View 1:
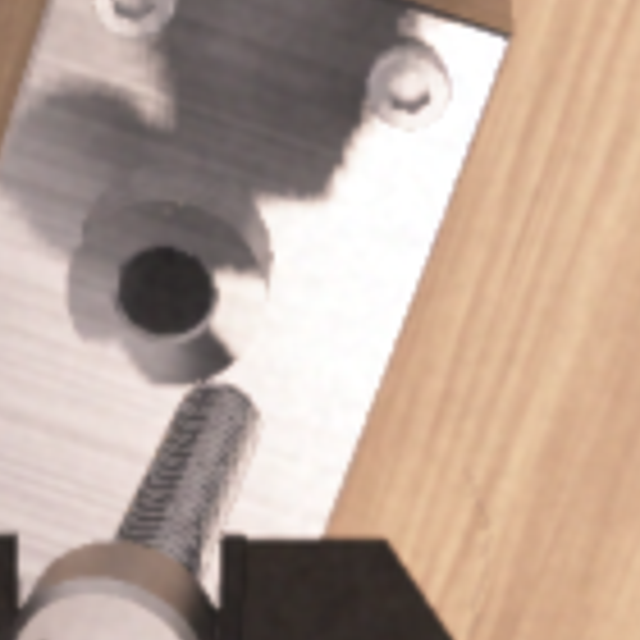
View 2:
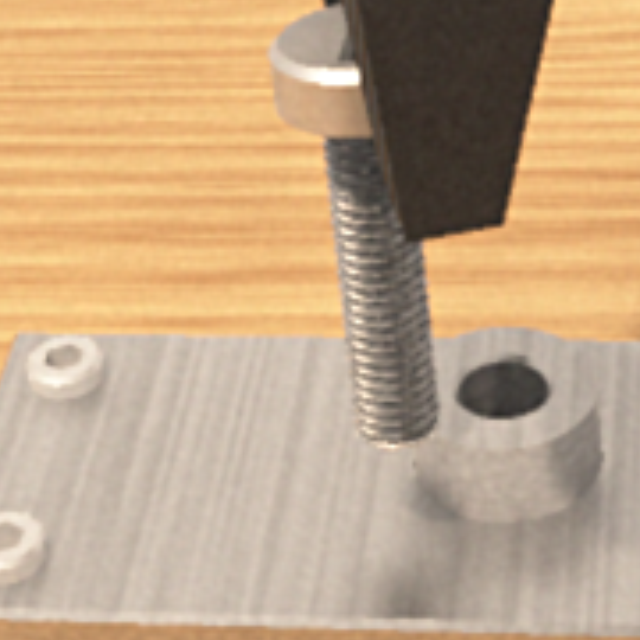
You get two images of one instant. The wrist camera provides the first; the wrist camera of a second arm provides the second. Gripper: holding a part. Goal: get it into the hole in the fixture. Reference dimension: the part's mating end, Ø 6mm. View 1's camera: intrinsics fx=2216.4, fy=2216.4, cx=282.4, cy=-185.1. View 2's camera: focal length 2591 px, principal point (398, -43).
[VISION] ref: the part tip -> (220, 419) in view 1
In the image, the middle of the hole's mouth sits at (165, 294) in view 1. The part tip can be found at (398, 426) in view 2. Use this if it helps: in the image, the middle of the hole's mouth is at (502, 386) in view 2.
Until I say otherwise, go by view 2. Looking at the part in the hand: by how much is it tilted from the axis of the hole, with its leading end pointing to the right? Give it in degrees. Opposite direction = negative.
+1

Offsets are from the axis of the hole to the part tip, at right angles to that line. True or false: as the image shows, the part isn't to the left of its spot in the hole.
False

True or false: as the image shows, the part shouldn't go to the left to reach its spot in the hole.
True

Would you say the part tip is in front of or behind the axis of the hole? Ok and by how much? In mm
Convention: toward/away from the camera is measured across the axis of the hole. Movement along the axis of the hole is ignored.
5.1 mm in front

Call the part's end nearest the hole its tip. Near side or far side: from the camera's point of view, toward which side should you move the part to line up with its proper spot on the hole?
Far side

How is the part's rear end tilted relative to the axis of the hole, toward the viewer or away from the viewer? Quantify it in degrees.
7 degrees away
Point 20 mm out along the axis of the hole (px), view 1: (123, 443)
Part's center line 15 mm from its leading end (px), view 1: (167, 538)
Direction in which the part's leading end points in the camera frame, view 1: [0.18, -0.21, 0.96]
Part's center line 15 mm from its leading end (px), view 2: (377, 233)
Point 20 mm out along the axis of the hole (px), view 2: (488, 148)
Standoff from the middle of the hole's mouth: 1.4 mm
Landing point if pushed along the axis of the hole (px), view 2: (399, 442)
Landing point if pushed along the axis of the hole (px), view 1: (221, 409)
